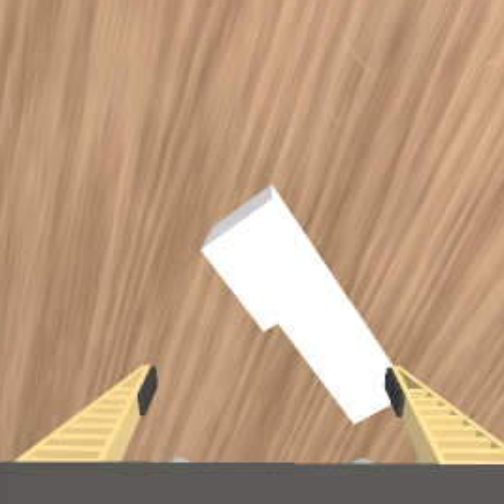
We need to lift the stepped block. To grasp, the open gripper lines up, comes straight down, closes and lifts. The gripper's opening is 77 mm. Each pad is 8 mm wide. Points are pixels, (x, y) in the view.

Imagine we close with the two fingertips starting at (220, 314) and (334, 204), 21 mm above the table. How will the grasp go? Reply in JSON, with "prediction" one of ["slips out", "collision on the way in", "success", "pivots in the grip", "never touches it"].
{"prediction": "success"}
